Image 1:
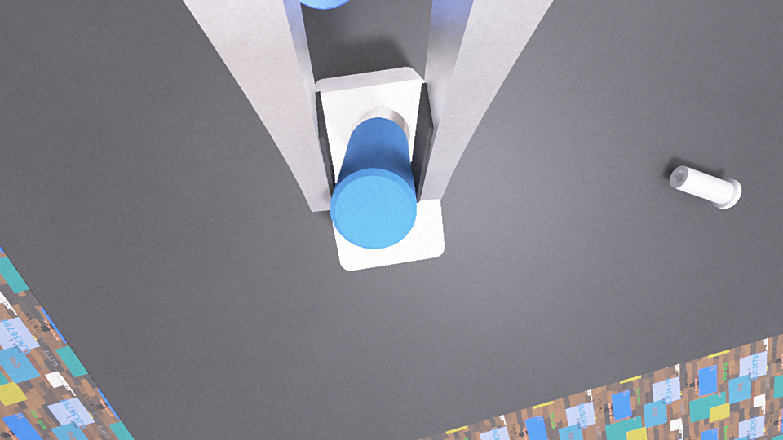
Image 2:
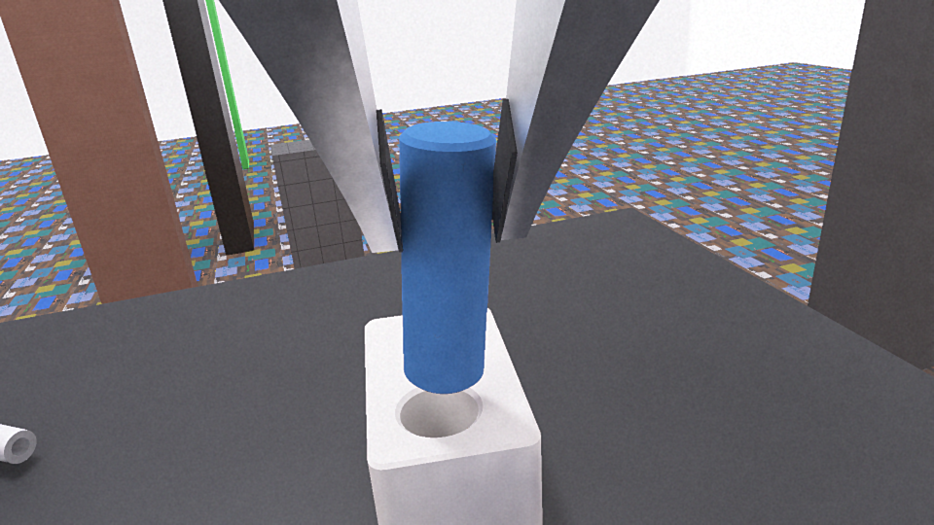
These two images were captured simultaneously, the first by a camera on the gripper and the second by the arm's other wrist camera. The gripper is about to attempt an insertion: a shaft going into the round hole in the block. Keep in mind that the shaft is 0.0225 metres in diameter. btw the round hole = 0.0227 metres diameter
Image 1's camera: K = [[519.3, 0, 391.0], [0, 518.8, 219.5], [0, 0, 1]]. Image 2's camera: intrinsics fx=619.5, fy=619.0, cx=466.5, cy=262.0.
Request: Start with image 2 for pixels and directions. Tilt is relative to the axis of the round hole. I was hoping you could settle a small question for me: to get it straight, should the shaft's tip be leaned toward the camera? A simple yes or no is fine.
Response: Yes

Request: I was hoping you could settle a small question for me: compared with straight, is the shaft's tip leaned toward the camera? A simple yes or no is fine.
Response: No

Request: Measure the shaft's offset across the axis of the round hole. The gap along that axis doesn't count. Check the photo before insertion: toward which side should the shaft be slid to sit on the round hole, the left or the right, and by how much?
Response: The left, 2.4 mm

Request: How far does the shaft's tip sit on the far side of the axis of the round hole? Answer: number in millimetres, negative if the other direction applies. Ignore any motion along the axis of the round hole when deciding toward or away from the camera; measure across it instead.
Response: +0.1

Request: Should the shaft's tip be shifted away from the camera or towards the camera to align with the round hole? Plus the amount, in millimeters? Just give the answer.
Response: Towards, 0.1 mm

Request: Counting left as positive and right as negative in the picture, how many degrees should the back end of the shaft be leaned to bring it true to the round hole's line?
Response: 5.3°
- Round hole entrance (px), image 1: (382, 137)
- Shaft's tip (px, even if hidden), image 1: (378, 146)
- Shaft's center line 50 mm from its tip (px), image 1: (375, 189)
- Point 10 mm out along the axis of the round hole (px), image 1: (384, 144)
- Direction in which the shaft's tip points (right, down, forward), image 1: [0.00, -0.38, 0.93]
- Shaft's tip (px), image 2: (443, 371)
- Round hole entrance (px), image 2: (438, 408)
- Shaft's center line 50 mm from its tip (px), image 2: (446, 204)
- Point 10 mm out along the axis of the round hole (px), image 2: (435, 379)
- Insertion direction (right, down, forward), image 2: [0.06, 0.91, 0.42]
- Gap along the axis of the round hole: 12.1 mm
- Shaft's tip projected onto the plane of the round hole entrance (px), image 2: (447, 406)
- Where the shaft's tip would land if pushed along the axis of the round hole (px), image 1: (376, 137)

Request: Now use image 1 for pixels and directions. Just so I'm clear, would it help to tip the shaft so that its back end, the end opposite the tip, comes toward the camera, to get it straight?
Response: No

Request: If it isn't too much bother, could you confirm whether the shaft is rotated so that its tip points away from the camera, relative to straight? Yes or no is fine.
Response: Yes
